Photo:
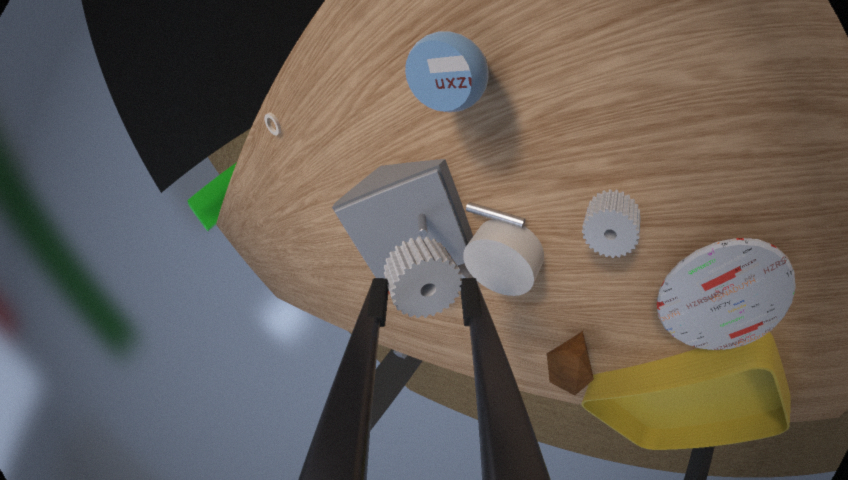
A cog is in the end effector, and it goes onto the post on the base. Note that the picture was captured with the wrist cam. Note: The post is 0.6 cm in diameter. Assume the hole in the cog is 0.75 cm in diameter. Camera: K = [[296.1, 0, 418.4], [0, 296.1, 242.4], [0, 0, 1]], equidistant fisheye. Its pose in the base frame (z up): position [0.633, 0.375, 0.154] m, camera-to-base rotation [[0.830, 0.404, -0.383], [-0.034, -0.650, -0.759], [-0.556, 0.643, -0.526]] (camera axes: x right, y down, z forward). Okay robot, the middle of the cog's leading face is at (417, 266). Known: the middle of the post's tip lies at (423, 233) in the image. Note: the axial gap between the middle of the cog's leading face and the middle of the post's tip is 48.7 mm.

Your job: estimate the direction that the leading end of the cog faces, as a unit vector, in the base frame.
[-0.73, -0.33, -0.60]

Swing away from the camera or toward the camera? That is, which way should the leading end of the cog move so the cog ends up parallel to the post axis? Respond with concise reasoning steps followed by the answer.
Leading end at (417, 266)
10 mm back along its center line: (422, 277)
If it were straight, that would be at (417, 279)
The difference has a component of 1.2 px toward the camera
At about 1.56 px/mm, that's 1.2 / 1.56 = 0.8 mm
Its tail end leans asin(0.8 / 10) = 5° that way, so its leading end points away from the camera
=> toward

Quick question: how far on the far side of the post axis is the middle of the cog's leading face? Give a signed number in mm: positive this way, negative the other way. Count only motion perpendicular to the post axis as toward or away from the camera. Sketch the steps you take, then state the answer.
Leading end at (417, 266), post at (423, 233)
Gap along the axis ≈ 48.7 mm
Pushed straight on, it lands at (414, 218)
Its miss has a component of 15.3 px toward the camera
Scale that way ≈ 1.31 px/mm
Offset = 15.3 / 1.31 = 11.7 mm
=> -11.7

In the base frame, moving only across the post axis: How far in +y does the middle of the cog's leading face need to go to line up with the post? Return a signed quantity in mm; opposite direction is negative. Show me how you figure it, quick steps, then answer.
Move right ≈ 4.7 mm, along [0.80, 0.01, -0.59]
Move away from the camera ≈ 11.6 mm, along [0.16, -0.97, 0.20]
y: 4.7 × 0.01 + 11.6 × -0.97 = -11.2 mm
=> -11.2

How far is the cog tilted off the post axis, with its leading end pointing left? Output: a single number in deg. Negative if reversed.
13

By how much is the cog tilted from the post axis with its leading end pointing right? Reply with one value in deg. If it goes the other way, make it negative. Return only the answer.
-13

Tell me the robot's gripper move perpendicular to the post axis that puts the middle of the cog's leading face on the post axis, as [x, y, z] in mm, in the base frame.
[5.6, -11.2, -0.5]

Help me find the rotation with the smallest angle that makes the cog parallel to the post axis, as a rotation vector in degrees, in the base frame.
[6, -13, 0]

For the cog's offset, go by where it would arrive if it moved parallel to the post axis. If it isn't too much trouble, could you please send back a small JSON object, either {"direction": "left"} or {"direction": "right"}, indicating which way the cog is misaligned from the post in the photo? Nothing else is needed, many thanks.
{"direction": "left"}

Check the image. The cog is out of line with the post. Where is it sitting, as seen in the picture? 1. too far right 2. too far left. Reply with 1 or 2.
2

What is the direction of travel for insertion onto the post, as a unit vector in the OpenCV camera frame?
[-0.03, -0.57, 0.82]

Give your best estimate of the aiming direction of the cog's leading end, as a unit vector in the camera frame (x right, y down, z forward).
[-0.26, -0.47, 0.84]

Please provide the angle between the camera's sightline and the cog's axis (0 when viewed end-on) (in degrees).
36°
